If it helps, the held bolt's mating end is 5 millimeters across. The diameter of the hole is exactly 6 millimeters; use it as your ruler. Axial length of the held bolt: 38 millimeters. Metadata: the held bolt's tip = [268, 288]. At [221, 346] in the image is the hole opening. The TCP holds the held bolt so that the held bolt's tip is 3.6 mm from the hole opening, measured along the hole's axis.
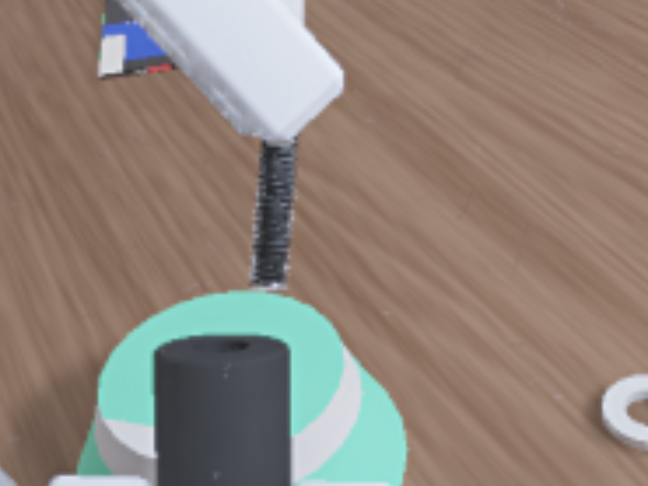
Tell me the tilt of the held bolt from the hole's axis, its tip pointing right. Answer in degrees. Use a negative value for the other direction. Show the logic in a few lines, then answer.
Tip at [268, 288]
30 mm back along its center line: [287, 51]
If it were straight, that would be at [263, 38]
The difference has a component of 25.2 px right
At about 8.21 px/mm, that's 25.2 / 8.21 = 3.1 mm
Its tail end leans asin(3.1 / 30) = 6° that way, so its tip points left
Answer: -6
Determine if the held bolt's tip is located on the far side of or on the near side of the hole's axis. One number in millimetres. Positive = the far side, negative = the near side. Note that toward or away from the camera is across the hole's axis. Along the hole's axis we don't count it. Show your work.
Tip at [268, 288], hole at [221, 346]
Gap along the axis ≈ 3.6 mm
Pushed straight in, it lands at [268, 317]
Its miss has a component of 27.2 px to the far side
Scale that way ≈ 1.76 px/mm
Offset = 27.2 / 1.76 = 15.5 mm
Answer: 15.5
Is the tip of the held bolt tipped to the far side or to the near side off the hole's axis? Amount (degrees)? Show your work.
If it were straight, the held bolt would be seen about 81° from end-on
It's seen about 95° from end-on
Its tail end leans 95 - 81 = 14° to the far side, so its tip points to the near side
Answer: near side, 14 degrees
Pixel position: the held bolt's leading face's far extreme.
[267, 290]
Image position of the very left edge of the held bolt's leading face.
[248, 287]
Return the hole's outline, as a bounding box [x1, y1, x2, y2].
[193, 340, 249, 352]
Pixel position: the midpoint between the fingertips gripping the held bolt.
[292, 115]
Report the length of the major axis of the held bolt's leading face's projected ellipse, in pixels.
40 px
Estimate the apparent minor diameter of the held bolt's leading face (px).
4 px
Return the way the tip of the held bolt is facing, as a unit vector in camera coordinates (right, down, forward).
[-0.06, 0.99, -0.16]
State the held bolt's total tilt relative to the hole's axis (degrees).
16 degrees
